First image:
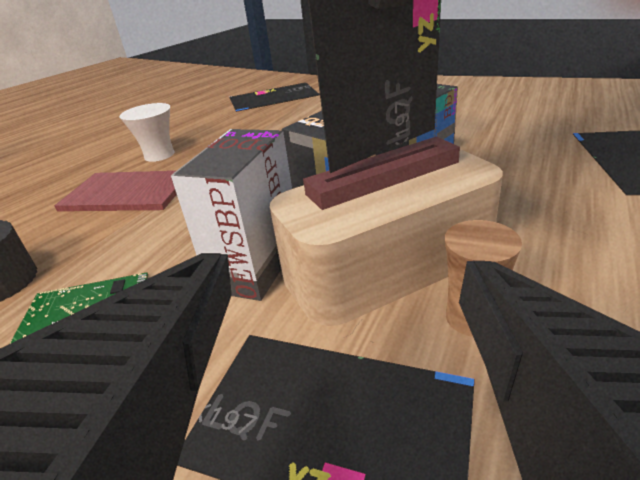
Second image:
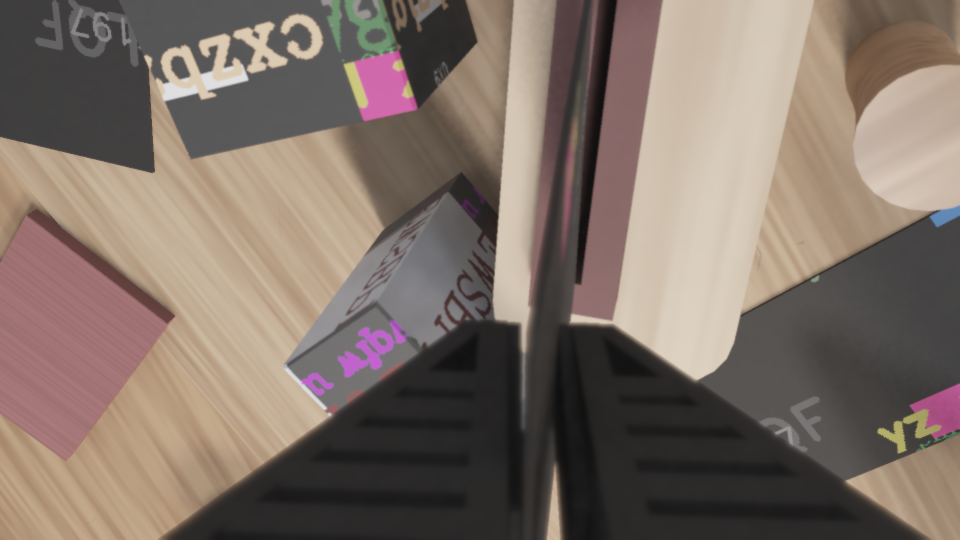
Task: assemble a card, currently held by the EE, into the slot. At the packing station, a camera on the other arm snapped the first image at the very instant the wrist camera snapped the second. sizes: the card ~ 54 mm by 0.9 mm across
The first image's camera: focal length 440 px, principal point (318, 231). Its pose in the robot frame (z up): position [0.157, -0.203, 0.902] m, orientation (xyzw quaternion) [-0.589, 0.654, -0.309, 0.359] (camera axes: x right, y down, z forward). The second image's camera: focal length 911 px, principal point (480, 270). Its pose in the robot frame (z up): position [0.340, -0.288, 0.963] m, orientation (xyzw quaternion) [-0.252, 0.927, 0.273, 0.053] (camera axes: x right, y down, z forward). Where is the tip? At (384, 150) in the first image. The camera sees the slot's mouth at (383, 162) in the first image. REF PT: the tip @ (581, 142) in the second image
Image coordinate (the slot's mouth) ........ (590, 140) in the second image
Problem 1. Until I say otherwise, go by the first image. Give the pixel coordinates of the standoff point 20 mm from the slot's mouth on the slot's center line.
(382, 116)
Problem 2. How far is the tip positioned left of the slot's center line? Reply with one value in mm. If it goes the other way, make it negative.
0
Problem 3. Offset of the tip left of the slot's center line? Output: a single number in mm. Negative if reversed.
0
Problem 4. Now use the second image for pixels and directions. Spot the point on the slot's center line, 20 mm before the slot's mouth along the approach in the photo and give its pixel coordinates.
(573, 188)
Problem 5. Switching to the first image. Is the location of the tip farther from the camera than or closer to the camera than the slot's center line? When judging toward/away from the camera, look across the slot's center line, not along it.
farther
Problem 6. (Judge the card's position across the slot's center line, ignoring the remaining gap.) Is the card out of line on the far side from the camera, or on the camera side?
On the far side from the camera, 2 mm.
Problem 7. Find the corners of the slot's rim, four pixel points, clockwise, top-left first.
(324, 180), (434, 144), (438, 146), (327, 182)
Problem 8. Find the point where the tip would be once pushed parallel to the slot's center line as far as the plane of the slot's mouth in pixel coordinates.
(384, 160)
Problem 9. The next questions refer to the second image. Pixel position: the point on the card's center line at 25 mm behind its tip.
(571, 220)
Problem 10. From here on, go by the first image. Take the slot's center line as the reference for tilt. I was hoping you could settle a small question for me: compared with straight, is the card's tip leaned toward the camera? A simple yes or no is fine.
No
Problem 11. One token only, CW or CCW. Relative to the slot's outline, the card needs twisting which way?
CW
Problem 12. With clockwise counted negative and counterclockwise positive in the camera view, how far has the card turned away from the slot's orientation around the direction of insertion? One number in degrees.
+3°
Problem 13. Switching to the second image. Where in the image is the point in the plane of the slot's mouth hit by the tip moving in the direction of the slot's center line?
(585, 132)
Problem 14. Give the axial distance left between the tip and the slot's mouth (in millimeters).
5
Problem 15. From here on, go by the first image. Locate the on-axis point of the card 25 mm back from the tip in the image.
(382, 93)
